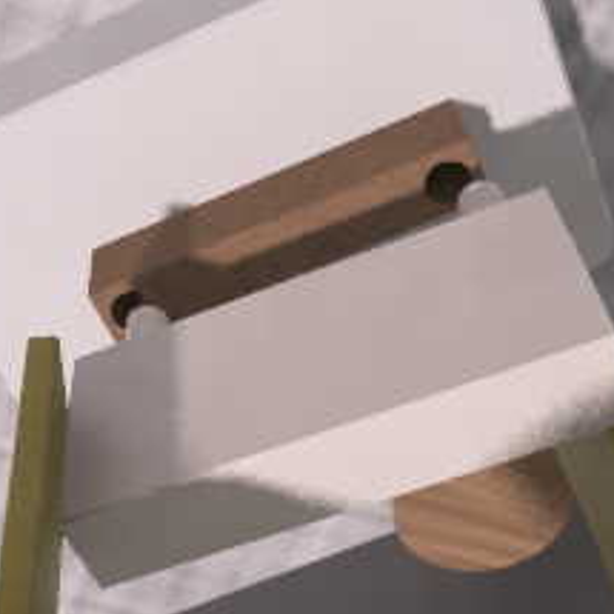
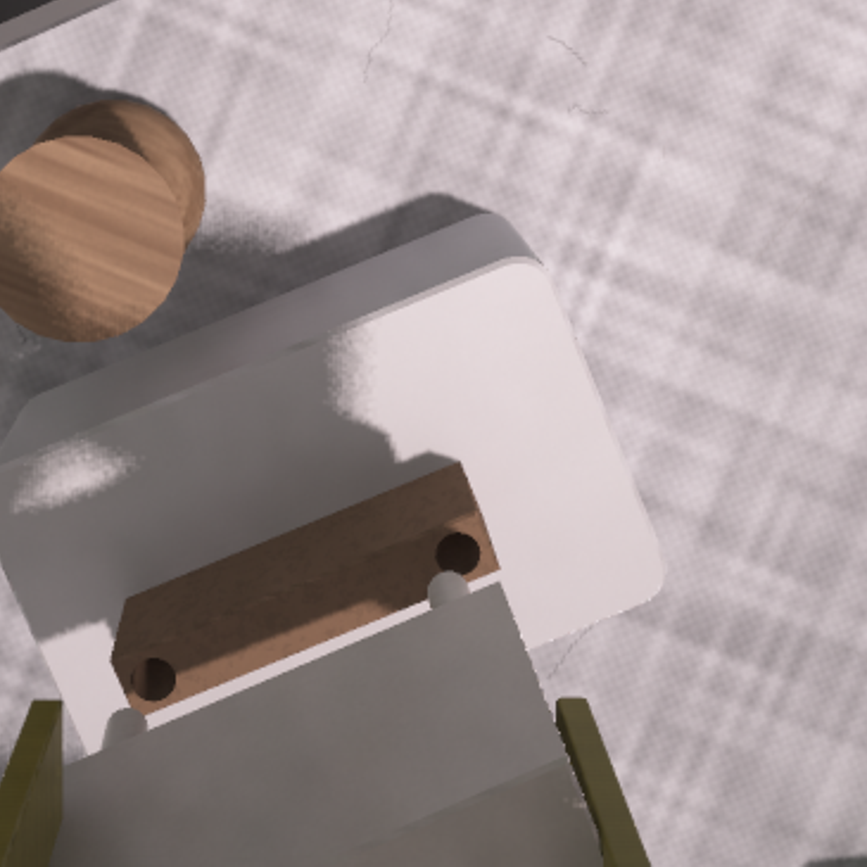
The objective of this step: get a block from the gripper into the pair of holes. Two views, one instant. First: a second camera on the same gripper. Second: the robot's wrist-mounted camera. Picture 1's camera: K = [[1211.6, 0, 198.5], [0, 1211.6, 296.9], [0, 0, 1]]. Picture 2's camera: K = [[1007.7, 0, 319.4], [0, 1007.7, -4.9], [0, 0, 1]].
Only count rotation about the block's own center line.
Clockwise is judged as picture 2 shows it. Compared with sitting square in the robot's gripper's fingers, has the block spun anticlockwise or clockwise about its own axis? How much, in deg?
Anticlockwise, 22°
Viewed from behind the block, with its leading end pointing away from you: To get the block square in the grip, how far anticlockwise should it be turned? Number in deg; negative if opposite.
-22
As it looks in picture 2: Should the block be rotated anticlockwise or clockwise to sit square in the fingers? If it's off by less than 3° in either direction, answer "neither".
Clockwise
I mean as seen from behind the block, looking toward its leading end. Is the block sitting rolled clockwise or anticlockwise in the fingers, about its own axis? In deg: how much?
Anticlockwise, 22°
